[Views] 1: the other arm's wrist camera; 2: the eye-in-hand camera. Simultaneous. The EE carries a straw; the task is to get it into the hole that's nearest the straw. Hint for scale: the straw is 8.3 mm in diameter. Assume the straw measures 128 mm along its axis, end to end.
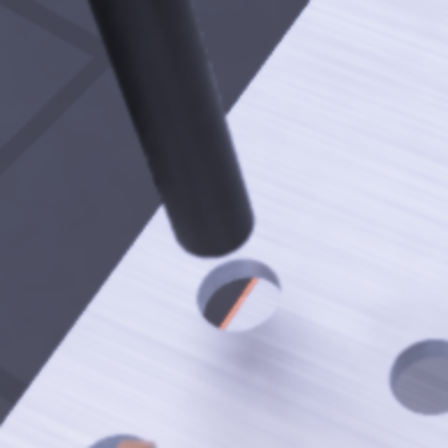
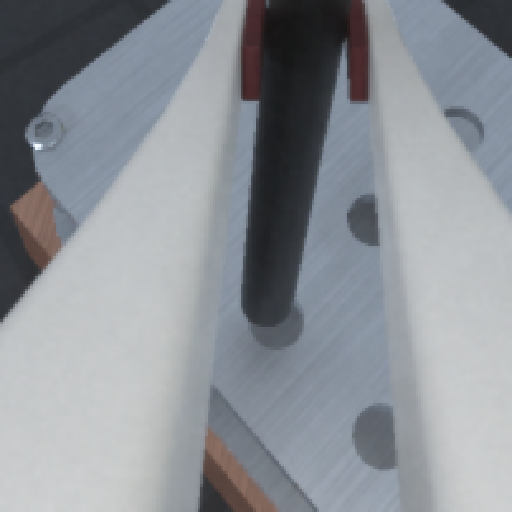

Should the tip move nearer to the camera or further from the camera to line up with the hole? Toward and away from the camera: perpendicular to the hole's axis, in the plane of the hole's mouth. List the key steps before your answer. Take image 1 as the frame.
Image 1: tip at [214, 223], hole at [239, 294]
Image 2: tip at [266, 298], hole at [276, 319]
Let g be the gap along the axis, d the offset away from image 1's camera, and s the offset to the right in image 1
s ≈ -0.2 mm
In image 1 it looks 7.5 mm out along the axis: 0.56 g + 0.83 d = 7.5
In image 2 it looks -1.7 mm across the axis (right is positive): -1.0 d - 0.07 s = -1.7
Solving: g = 10.9 mm, d = 1.7 mm
Answer: Nearer
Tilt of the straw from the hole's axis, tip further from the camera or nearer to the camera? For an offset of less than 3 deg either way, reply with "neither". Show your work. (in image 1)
Tip at [214, 223]
30 mm back along its center line: [152, 35]
If it were straight, that would be at [149, 26]
The difference has a component of 9.1 px nearer to the camera
At about 8.61 px/mm, that's 9.1 / 8.61 = 1.1 mm
Its back end leans asin(1.1 / 30) = 2° that way, so its tip points further from the camera
Answer: neither
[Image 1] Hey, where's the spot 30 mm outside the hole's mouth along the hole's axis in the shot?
[181, 117]
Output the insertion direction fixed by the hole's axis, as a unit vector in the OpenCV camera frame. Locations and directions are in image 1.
[0.05, 0.55, 0.83]
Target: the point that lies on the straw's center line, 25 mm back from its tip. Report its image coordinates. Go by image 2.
[275, 239]
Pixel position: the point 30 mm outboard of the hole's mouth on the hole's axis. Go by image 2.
[280, 252]
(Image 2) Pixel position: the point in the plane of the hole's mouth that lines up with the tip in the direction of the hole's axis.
[266, 320]
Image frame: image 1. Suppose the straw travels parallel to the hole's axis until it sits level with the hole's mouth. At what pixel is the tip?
[233, 282]
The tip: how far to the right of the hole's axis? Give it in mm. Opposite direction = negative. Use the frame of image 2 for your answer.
-1.7
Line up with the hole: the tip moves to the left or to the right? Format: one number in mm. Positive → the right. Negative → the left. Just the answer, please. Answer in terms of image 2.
1.7
